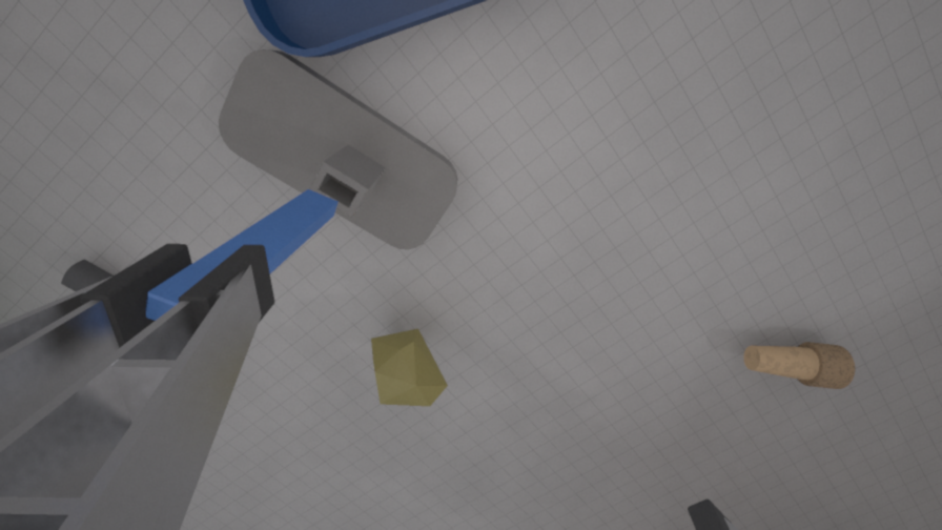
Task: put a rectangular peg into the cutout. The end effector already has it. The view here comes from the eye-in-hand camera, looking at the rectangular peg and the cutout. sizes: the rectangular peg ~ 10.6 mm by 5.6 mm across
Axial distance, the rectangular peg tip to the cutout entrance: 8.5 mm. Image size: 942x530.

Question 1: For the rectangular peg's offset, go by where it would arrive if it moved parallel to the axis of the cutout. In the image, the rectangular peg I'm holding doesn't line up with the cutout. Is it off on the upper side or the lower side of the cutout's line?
lower

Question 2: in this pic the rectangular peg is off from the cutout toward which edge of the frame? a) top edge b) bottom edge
b

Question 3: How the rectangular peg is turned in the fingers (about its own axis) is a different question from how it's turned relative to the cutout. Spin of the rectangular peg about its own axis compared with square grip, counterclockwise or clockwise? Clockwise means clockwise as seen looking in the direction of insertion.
Clockwise

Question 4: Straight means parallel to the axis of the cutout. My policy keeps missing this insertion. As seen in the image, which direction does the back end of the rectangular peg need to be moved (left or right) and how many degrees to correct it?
Right, 3 degrees

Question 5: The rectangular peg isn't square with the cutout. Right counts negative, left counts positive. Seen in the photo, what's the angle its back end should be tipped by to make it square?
-3°

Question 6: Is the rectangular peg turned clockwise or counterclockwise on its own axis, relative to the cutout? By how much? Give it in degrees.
Counterclockwise, 10 deg

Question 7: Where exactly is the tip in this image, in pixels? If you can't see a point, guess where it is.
(321, 202)

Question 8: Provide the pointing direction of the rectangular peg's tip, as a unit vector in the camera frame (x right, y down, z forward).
[0.07, -0.40, 0.91]

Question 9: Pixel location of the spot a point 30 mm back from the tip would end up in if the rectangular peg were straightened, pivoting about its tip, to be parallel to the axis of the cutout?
(290, 232)

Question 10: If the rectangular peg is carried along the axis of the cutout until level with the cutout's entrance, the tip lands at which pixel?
(328, 195)

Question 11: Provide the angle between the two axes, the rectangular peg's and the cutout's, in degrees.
3 deg
